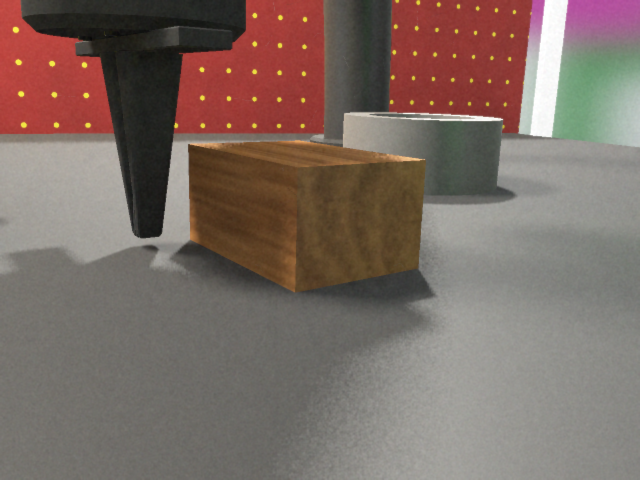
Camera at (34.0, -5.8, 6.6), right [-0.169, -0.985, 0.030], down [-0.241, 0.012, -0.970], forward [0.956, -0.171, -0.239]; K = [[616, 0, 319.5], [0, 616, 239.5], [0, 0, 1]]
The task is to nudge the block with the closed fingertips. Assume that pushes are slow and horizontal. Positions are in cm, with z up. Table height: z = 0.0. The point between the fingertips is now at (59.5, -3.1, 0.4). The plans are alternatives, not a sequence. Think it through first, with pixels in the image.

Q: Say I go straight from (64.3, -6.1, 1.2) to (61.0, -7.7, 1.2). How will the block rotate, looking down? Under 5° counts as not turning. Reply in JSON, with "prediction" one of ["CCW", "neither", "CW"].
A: Center of mass: (297, 203)
Path: (218, 196) to (255, 209)
The line of the push goes through the center of mass.
That leaves almost no lever to turn it.
Answer: {"prediction": "neither"}

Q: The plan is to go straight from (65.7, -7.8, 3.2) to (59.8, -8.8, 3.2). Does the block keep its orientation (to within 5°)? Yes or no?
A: Center of mass: (297, 203)
Path: (252, 153) to (285, 168)
The line of the push goes through the center of mass.
That leaves almost no lever to turn it.
Answer: Yes

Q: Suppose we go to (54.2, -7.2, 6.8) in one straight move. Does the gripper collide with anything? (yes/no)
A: Path of the gripper's tip: (147, 235) to (255, 78)
Height above the table: 0.4 cm to 6.8 cm
Nothing is in the way.
Answer: no

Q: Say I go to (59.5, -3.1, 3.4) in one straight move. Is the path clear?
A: Path of the gripper's tip: (147, 235) to (144, 162)
Height above the table: 0.4 cm to 3.4 cm
Nothing is in the way.
Answer: Yes.

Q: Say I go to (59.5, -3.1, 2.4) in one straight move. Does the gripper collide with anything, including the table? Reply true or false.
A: Path of the gripper's tip: (147, 235) to (145, 189)
Height above the table: 0.4 cm to 2.4 cm
Nothing is in the way.
Answer: false

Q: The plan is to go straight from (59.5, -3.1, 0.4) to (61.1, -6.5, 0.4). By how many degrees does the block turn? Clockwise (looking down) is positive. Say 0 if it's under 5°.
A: Center of mass: (297, 203)
Path: (147, 235) to (228, 226)
Looking along the push, its line passes 3.9 cm left of the center of mass.
Pushing on the left turns it clockwise.
Answer: 23
